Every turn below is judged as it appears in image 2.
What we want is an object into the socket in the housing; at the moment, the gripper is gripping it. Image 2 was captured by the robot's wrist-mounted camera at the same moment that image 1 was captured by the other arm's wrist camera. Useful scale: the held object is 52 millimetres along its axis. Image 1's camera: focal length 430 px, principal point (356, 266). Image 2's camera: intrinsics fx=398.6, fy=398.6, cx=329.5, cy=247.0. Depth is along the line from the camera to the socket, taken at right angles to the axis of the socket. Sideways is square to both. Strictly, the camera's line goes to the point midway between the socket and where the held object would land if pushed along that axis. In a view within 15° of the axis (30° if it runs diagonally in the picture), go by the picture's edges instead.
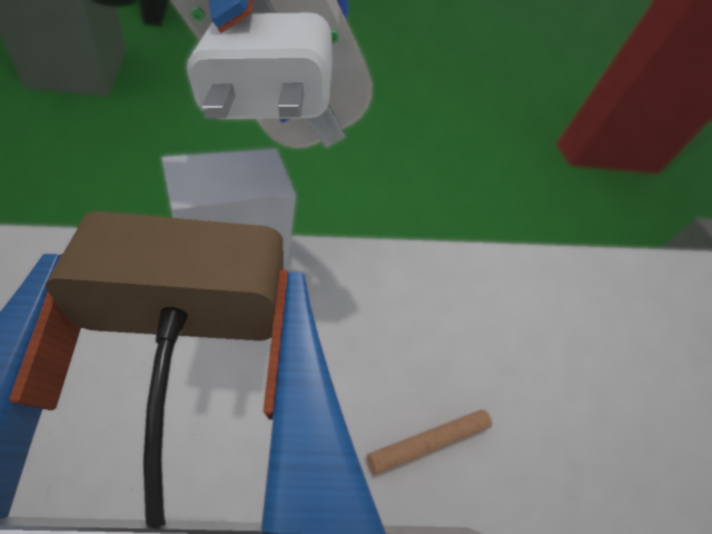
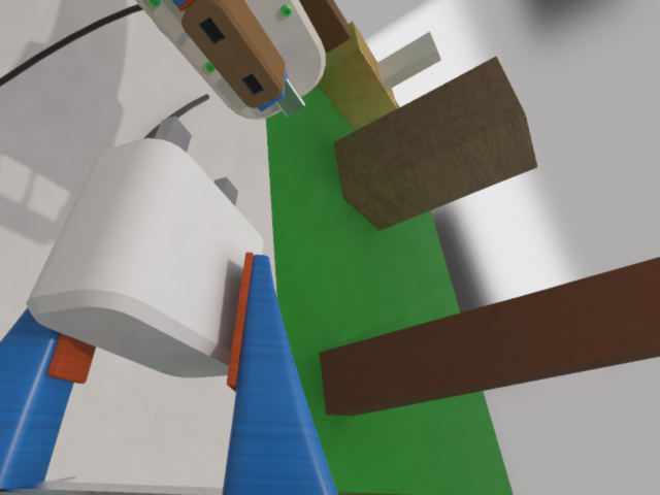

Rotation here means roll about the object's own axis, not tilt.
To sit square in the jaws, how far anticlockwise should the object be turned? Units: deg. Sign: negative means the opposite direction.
-26
